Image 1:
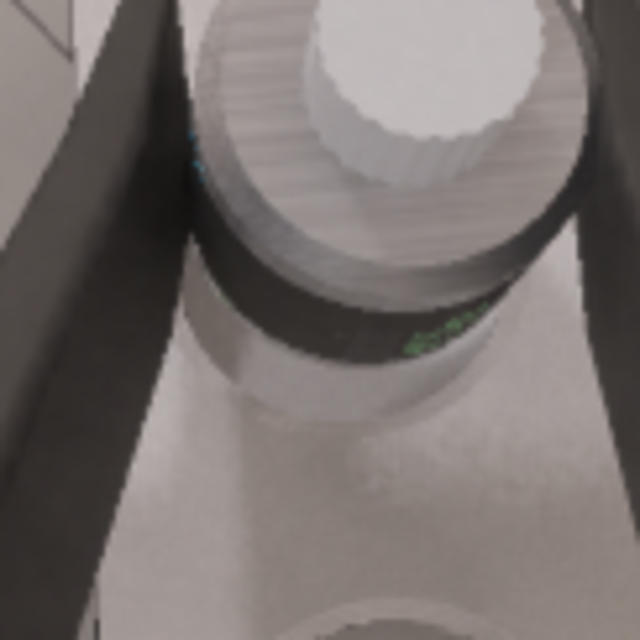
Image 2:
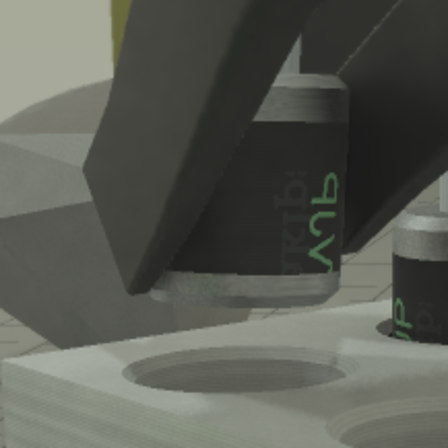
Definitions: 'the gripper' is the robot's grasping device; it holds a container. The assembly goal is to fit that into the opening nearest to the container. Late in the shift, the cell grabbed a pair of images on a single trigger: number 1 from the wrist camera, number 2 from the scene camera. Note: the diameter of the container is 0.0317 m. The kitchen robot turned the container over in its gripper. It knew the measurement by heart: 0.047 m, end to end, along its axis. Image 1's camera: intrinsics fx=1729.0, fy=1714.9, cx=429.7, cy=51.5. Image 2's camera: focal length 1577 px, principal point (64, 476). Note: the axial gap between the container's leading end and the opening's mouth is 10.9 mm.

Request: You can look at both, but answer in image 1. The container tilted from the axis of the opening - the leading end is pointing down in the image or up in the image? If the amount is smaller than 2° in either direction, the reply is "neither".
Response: neither
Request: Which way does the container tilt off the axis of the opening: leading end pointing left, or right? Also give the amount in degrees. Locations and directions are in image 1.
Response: Left, 4.7°
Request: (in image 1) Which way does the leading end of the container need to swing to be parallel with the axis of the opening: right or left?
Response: Right
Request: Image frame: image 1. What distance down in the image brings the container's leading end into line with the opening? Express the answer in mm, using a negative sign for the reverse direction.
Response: 1.6
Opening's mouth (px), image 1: (343, 247)
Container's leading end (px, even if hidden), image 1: (356, 204)
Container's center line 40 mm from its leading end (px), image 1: (417, 61)
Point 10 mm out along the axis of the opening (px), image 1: (345, 223)
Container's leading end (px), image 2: (237, 298)
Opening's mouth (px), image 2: (239, 367)
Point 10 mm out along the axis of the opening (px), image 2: (237, 306)
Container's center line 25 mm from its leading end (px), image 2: (244, 138)
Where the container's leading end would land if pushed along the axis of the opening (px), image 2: (239, 365)
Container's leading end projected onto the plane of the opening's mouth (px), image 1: (353, 231)
